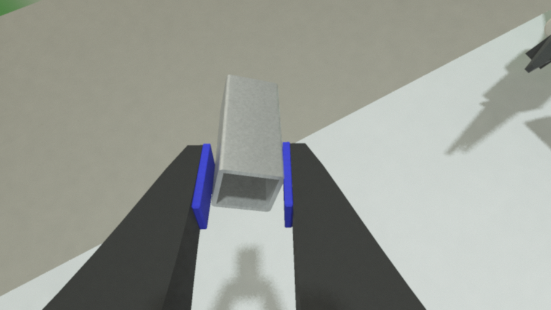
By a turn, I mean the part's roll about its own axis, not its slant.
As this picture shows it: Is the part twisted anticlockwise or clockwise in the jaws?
Clockwise
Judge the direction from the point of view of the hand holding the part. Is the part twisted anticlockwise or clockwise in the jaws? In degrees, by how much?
16° clockwise
